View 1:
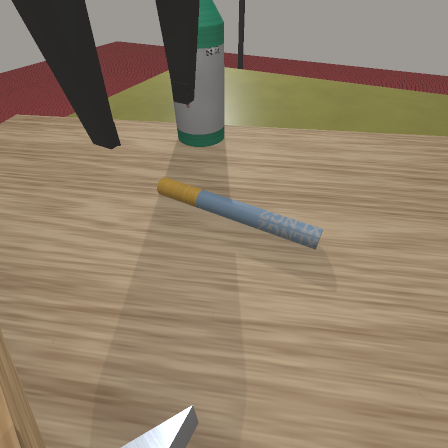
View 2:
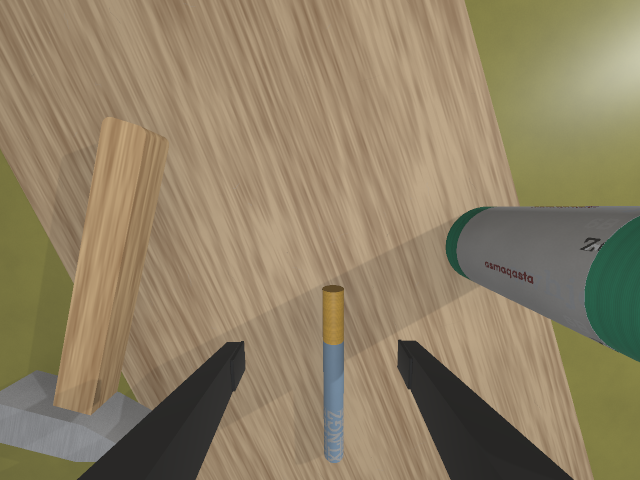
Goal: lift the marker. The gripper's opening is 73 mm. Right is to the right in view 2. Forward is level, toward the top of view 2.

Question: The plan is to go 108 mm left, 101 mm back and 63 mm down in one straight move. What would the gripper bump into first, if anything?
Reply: The hammer
